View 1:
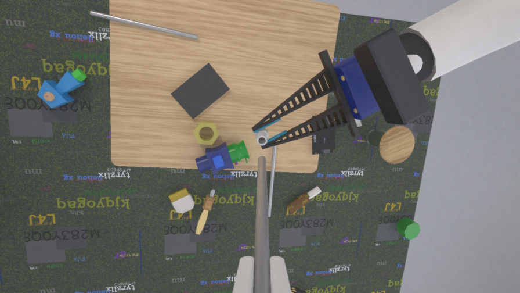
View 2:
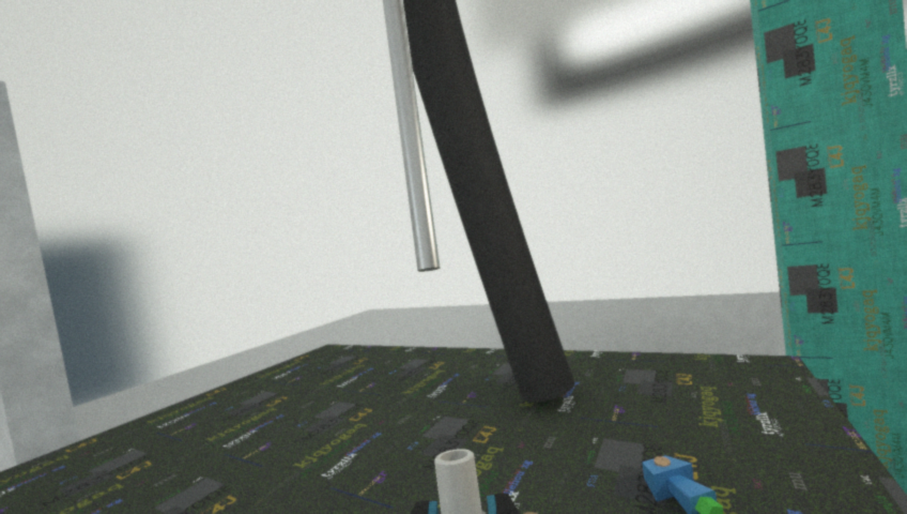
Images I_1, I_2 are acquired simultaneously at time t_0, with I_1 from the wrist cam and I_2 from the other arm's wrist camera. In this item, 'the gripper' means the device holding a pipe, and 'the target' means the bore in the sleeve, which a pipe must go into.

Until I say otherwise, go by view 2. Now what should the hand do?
It's lined up and straight, so push it straight in.
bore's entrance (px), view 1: (262, 140)
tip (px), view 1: (262, 159)
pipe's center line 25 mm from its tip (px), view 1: (262, 173)
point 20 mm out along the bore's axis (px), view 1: (262, 147)
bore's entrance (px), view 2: (453, 455)
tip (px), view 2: (428, 269)
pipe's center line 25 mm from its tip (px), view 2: (417, 181)
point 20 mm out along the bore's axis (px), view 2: (442, 372)
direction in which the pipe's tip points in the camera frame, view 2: [0.14, 0.98, -0.17]
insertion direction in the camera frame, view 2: [0.14, 0.98, -0.17]
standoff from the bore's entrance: 46.9 mm
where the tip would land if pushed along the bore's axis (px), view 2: (454, 455)
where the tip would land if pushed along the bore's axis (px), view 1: (262, 140)
